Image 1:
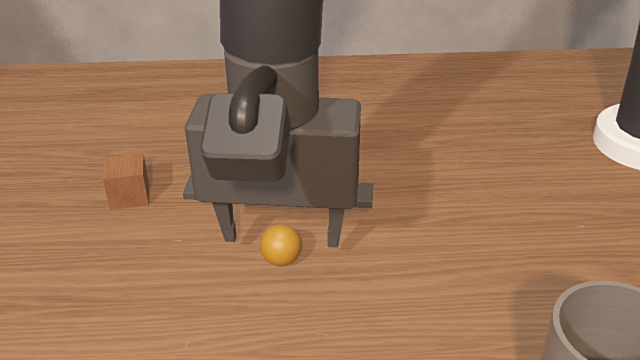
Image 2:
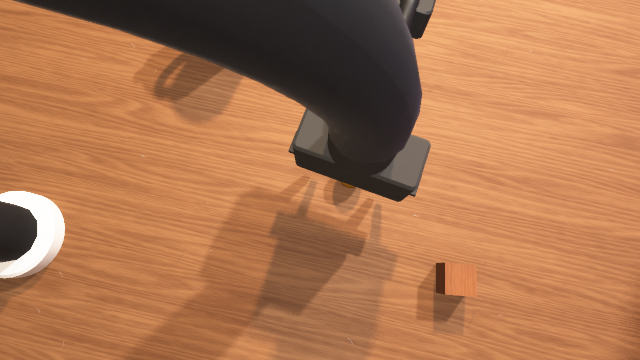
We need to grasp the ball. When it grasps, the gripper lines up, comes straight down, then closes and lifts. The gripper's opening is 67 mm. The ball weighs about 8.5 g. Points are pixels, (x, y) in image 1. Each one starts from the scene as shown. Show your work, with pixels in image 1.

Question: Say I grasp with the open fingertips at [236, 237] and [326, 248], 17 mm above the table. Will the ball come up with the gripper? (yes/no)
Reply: Way in: clear.
The fingers overlap it by 13 mm from their tips.
Width at the pads: 28 mm
Once gripped, the pads press on it about 10° from head-on.
Weight: about 8.5 g
Center of mass: [280, 245], 1 mm horizontally from the middle of where it's gripped
The pads can hold that.
Answer: yes

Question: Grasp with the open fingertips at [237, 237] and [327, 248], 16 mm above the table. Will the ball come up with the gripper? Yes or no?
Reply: Way in: clear.
The fingers overlap it by 14 mm from their tips.
Width at the pads: 29 mm
Once gripped, the pads press on it about 10° from head-on.
Weight: about 8.5 g
Center of mass: [280, 245], 1 mm horizontally from the middle of where it's gripped
The pads can hold that.
Answer: Yes

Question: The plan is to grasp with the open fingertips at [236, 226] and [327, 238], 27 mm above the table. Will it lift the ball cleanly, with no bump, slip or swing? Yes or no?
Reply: Way in: clear.
The fingers overlap it by 3 mm from their tips.
They meet a corner or a slope.
That's too steep for friction to hold.
Answer: No

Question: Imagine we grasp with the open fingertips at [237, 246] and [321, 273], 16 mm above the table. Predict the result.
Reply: Way in: clear.
The fingers overlap it by 7 mm from their tips.
They only catch its edge, so the first finger pushes it aside.
Answer: A finger catches its edge, and pushes it aside.

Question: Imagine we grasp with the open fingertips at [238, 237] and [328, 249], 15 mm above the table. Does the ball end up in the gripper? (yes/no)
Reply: Way in: clear.
The fingers overlap it by 15 mm from their tips.
Width at the pads: 29 mm
Once gripped, the pads press on it head-on.
Weight: about 8.5 g
Center of mass: [280, 245], 2 mm horizontally from the middle of where it's gripped
The pads can hold that.
Answer: yes

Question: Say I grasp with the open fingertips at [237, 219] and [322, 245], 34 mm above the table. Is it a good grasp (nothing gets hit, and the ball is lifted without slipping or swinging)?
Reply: Way in: clear.
Between the pads: nothing. They close 4 mm short of it.
Answer: No.
